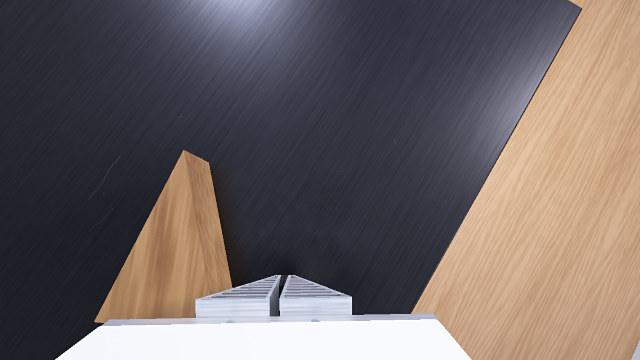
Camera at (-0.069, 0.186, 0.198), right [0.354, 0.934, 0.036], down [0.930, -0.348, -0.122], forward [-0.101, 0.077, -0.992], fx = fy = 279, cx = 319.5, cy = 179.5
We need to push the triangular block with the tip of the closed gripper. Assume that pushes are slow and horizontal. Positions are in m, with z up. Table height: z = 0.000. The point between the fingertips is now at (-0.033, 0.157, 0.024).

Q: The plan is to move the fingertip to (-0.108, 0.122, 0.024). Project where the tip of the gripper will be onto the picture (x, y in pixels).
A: (190, 191)

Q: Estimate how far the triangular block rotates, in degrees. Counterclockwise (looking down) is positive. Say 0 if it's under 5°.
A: 23

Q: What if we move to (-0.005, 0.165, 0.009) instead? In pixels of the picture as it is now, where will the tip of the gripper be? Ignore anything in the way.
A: (313, 319)

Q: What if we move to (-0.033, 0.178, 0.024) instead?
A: (318, 275)

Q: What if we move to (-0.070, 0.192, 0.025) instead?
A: (317, 208)

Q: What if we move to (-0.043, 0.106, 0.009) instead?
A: (206, 297)

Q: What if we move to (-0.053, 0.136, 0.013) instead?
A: (245, 265)
